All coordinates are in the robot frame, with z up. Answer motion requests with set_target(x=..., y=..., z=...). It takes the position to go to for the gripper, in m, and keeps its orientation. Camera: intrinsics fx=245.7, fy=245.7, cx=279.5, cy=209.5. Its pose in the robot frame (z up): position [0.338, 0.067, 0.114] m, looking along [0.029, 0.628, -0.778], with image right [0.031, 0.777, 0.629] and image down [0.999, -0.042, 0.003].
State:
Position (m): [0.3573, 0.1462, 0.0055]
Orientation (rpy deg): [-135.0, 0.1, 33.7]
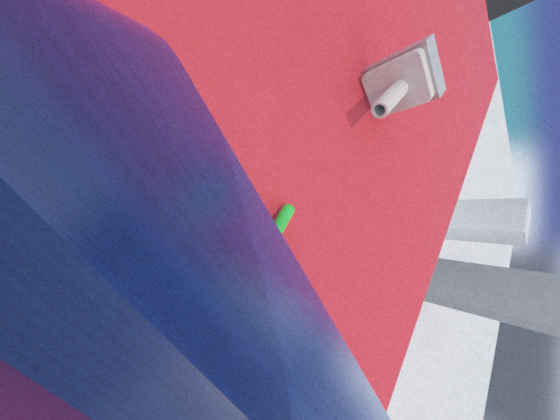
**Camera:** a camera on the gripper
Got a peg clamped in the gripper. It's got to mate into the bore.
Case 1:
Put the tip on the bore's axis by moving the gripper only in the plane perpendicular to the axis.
set_target(x=0.3468, y=0.1384, z=0.0284)
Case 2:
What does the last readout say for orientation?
[-135.0, 0.1, 33.7]
